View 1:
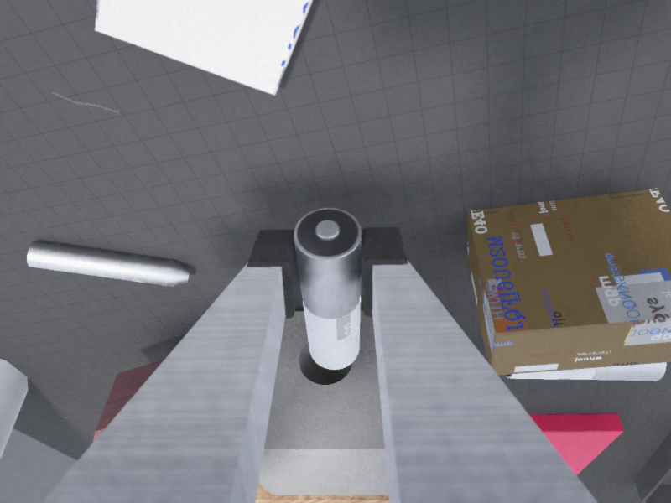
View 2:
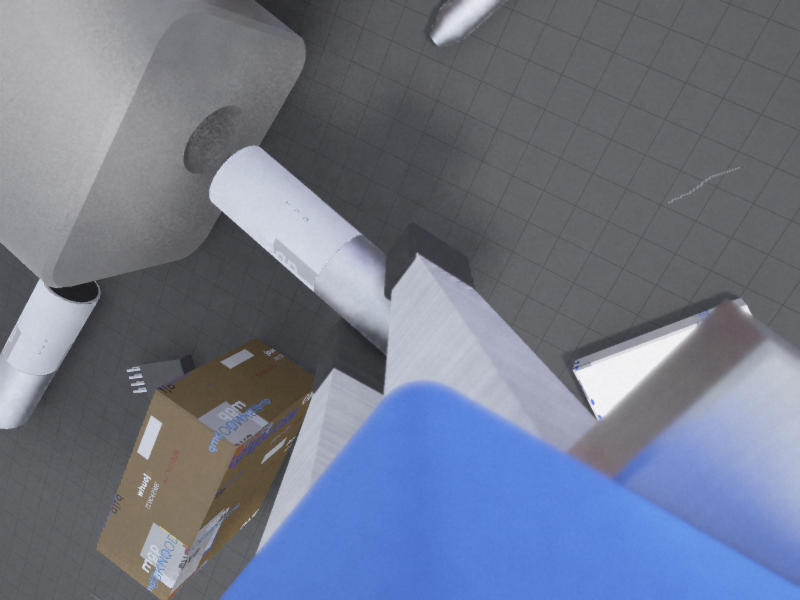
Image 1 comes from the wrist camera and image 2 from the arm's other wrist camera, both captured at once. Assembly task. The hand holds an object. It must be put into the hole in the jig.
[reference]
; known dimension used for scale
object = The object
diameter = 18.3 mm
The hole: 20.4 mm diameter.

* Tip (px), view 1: (334, 346)
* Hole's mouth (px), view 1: (325, 359)
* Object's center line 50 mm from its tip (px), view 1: (329, 265)
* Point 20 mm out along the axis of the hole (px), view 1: (323, 332)
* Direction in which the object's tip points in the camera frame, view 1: [0.03, 0.62, 0.79]
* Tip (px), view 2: (236, 174)
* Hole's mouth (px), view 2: (215, 140)
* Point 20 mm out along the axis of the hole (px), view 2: (273, 189)
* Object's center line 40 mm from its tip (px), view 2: (354, 276)
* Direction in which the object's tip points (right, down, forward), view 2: [-0.75, -0.65, 0.13]
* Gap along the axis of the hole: 9.3 mm
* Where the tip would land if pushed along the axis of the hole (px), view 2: (209, 152)
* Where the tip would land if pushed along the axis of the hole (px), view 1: (335, 358)
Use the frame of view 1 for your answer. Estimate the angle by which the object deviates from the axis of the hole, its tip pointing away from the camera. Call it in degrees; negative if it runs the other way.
1
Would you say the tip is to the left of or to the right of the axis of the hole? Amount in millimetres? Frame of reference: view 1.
Right, 3.6 mm
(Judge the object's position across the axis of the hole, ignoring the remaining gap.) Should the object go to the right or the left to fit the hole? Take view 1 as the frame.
It should go to the left.
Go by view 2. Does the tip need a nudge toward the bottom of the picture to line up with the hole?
No
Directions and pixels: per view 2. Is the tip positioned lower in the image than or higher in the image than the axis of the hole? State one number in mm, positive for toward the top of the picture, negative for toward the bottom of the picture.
-3.2
